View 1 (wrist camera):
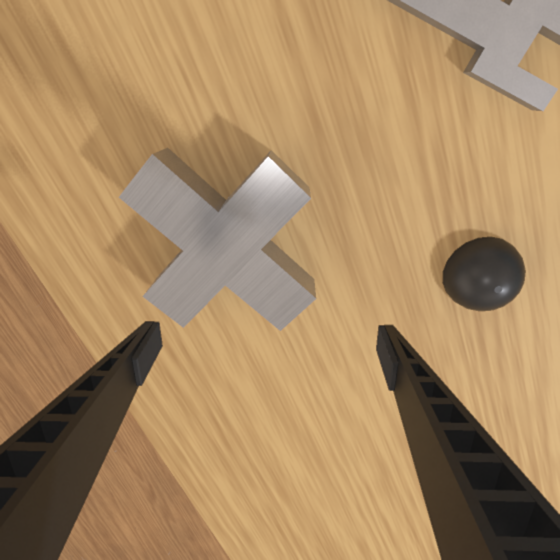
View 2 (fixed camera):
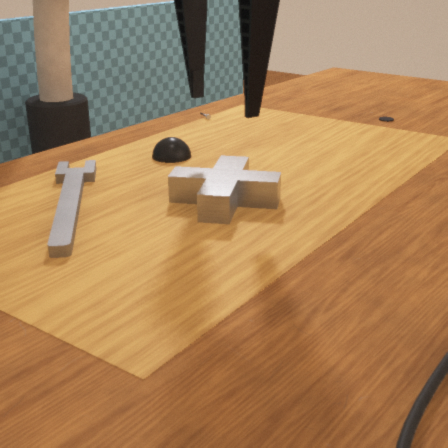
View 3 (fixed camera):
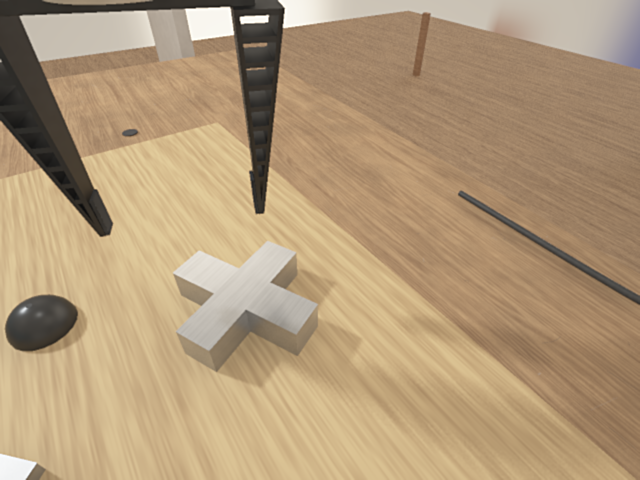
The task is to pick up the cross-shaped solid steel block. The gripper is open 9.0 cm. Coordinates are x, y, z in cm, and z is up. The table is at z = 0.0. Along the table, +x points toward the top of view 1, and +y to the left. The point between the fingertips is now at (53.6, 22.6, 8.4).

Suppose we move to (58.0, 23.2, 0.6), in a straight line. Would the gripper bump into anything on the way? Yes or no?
Yes

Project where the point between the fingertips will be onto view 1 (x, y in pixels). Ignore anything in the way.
(265, 189)

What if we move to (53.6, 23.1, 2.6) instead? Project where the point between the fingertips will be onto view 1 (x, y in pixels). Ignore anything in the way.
(266, 278)

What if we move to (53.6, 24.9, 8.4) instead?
(213, 334)

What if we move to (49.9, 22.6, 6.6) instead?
(271, 379)
